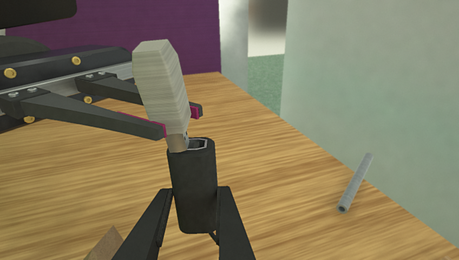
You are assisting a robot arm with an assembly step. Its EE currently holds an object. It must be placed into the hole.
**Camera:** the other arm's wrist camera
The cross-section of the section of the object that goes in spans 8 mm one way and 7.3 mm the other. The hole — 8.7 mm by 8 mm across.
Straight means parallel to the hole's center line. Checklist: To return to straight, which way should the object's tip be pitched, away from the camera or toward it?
The tip should be pitched 10° toward the camera.

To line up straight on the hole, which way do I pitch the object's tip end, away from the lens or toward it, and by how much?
Toward the lens, 10°

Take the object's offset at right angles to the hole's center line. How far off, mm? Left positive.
7.1 mm

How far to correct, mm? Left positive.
-7.1 mm

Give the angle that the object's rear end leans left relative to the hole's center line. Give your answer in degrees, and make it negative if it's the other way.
6

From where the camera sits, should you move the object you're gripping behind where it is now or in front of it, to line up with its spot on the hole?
Behind

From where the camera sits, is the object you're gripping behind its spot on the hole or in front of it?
In front
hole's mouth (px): (196, 143)
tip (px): (180, 146)
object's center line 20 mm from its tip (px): (168, 107)
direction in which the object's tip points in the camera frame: [0.10, 0.79, 0.60]
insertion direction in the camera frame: [0.03, 0.90, 0.44]
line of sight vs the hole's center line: 61 deg
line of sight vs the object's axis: 51 deg
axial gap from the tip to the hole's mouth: 3.0 mm
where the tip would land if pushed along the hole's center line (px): (181, 152)
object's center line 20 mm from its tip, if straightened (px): (174, 103)
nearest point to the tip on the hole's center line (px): (195, 138)
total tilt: 12 deg
